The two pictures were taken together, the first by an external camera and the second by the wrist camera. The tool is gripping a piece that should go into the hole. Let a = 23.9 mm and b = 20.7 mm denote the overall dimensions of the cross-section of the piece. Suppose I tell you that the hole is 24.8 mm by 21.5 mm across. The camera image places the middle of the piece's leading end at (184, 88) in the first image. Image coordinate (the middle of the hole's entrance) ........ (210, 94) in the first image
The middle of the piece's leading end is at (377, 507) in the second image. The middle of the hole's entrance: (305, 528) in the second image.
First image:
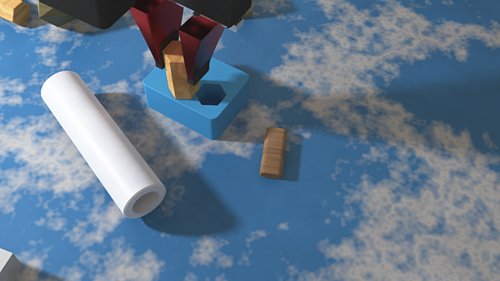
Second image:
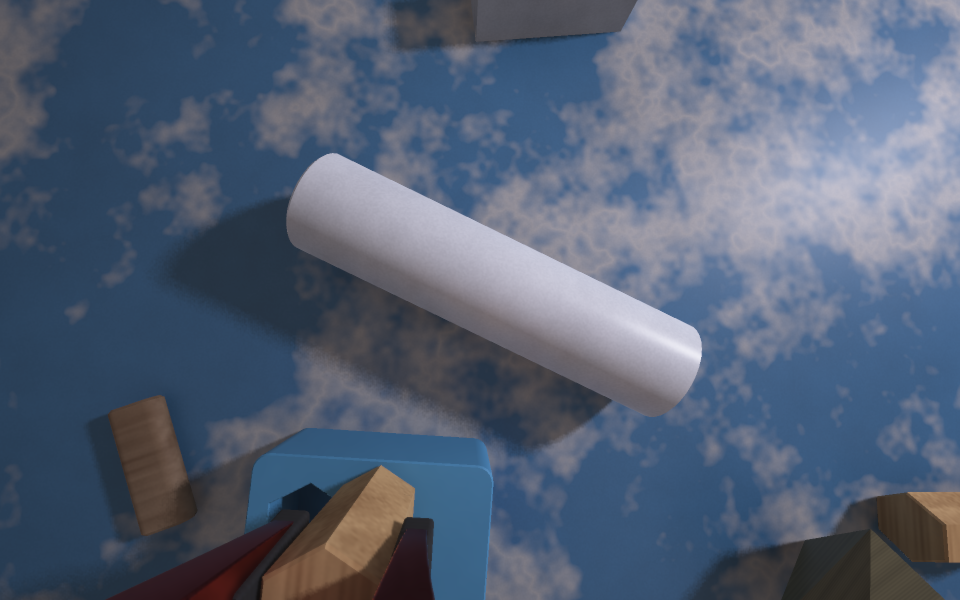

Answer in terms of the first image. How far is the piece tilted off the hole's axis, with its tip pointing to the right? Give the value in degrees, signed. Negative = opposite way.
1.0

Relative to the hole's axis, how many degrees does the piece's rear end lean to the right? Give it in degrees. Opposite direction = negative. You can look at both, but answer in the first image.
-1.0

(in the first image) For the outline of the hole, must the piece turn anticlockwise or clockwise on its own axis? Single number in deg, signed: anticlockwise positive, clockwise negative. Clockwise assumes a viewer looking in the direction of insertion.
-1.0

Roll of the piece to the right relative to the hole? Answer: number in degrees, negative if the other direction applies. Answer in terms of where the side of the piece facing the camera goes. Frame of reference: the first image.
1.0

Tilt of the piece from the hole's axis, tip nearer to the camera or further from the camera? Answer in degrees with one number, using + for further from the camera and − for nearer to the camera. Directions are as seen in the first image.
2.7

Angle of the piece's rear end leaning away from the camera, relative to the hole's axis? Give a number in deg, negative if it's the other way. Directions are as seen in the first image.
-2.7

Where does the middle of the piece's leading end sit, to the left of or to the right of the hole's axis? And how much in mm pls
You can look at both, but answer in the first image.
20 mm left

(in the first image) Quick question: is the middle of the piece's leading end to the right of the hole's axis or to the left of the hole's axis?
Left

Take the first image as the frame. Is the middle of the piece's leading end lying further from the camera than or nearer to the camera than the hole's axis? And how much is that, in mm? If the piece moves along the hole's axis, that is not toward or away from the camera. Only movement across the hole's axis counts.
7 mm further

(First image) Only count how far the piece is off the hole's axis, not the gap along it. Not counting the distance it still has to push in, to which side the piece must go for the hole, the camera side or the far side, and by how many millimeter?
To the camera side, 7 mm.
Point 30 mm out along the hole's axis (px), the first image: (209, 67)
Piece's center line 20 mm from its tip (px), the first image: (182, 72)
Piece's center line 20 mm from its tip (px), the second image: (357, 544)
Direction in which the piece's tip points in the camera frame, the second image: [-0.04, 0.12, 0.99]
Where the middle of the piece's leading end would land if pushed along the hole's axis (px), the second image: (378, 506)
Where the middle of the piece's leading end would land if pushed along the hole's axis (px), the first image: (184, 89)

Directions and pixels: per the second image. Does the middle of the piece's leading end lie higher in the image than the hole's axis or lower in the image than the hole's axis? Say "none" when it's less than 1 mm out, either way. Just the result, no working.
Higher

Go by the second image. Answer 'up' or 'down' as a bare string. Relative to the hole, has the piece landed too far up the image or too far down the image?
up

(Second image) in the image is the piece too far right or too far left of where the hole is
too far right

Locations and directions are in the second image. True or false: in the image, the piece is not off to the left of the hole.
True
